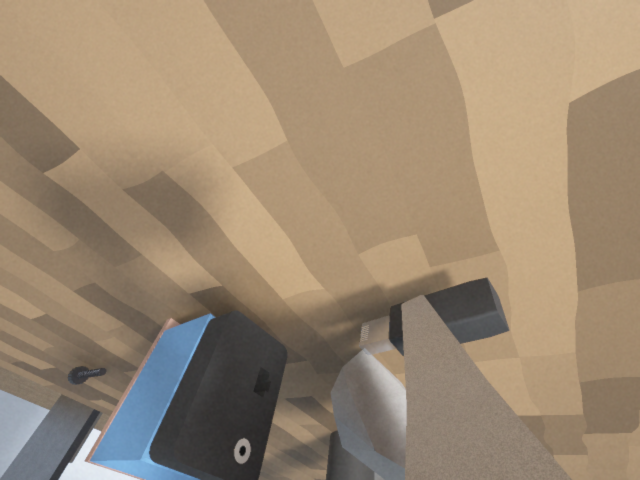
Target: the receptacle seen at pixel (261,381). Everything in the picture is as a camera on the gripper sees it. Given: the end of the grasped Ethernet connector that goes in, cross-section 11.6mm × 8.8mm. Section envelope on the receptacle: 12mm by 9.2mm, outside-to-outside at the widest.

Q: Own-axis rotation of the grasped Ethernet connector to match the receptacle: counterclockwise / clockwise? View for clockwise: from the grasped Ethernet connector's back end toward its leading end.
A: counterclockwise

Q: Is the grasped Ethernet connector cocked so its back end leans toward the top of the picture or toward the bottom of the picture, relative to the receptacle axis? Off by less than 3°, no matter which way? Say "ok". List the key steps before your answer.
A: Leading end at (364, 339)
50 mm back along its center line: (487, 305)
If it were straight, that would be at (490, 310)
The difference has a component of 5.2 px toward the top of the picture
At about 3.08 px/mm, that's 5.2 / 3.08 = 1.7 mm
Its back end leans asin(1.7 / 50) = 2° that way, so its leading end points toward the bottom of the picture
So: ok

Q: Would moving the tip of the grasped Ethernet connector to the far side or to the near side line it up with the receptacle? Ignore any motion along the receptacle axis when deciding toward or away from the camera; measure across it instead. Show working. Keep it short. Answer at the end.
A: Leading end at (364, 339), receptacle at (261, 381)
Gap along the axis ≈ 56.5 mm
Pushed straight in, it lands at (268, 360)
Its miss has a component of 9.2 px to the far side
Scale that way ≈ 1.45 px/mm
Offset = 9.2 / 1.45 = 6.3 mm
So: near side

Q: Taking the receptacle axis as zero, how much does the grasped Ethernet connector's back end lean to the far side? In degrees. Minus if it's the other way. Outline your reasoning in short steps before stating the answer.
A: If it were straight, the grasped Ethernet connector would be seen about 63° from end-on
It's seen about 61° from end-on
Its back end leans 63 - 61 = 2° to the near side, so its leading end points to the far side
So: -2

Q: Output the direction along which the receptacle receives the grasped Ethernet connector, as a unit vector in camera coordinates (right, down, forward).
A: [-0.80, 0.35, 0.48]

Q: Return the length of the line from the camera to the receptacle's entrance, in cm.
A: 16.9 cm

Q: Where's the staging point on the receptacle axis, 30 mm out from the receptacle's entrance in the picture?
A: (310, 372)

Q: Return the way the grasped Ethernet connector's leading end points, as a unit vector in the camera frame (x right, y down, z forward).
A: [-0.77, 0.39, 0.50]

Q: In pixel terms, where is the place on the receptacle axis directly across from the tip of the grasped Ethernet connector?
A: (362, 363)
